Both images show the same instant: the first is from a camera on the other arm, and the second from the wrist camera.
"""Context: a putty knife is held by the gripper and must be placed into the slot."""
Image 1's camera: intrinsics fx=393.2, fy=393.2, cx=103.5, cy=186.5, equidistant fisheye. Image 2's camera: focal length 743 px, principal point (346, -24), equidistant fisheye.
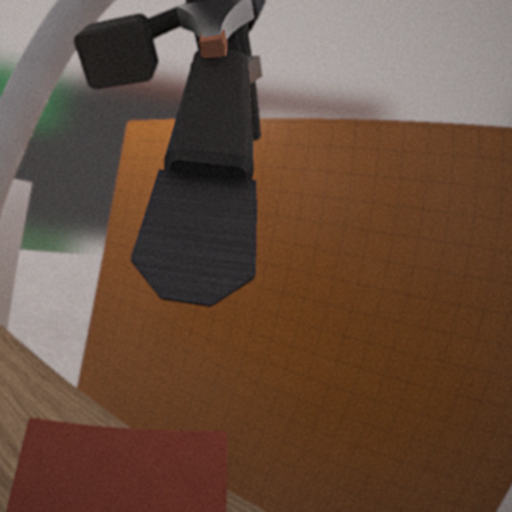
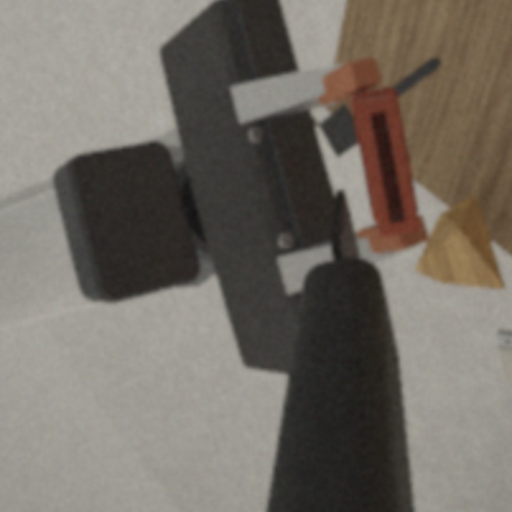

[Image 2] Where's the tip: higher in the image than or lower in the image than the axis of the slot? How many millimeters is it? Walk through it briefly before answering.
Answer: Tip at (353, 232), slot at (388, 168)
Gap along the axis ≈ 22.3 mm
Pushed straight in, it lands at (354, 212)
Its miss has a component of 44.3 px toward the bottom of the picture
Scale that way ≈ 4.2 px/mm
Offset = 44.3 / 4.2 = 10.5 mm
Final answer: 10.5 mm lower
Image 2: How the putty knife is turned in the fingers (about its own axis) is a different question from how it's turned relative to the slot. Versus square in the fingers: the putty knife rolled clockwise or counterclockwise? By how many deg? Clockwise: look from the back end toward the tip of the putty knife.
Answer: 12° counterclockwise
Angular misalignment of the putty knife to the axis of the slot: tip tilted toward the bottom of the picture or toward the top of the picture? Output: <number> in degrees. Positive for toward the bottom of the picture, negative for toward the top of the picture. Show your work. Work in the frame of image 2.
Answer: Tip at (353, 232)
50 mm back along its center line: (351, 359)
If it were straight, that would be at (349, 307)
The difference has a component of 53.3 px toward the bottom of the picture
At about 6.5 px/mm, that's 53.3 / 6.5 = 8.2 mm
Its back end leans asin(8.2 / 50) = 9° that way, so its tip points toward the top of the picture
Final answer: -9
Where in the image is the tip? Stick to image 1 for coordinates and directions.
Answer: (186, 302)
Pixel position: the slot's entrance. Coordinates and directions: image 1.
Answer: (127, 435)
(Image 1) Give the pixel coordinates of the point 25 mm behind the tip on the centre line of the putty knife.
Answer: (202, 210)
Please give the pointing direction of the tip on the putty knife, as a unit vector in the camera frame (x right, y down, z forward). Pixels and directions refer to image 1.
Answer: [-0.29, 0.62, -0.73]
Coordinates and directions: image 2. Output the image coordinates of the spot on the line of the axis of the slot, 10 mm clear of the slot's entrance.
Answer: (389, 173)
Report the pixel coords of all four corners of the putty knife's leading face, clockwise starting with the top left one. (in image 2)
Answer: (346, 212), (350, 211), (359, 252), (355, 253)
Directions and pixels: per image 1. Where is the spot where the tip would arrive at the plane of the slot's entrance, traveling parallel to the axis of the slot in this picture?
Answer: (183, 420)
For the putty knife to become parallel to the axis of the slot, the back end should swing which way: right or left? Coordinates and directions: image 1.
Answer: left
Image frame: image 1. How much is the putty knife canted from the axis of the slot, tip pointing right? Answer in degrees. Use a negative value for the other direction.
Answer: -9
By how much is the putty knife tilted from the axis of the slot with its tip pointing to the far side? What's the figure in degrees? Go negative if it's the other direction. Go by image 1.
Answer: 2
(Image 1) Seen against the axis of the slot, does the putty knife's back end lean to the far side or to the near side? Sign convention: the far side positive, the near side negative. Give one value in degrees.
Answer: -2
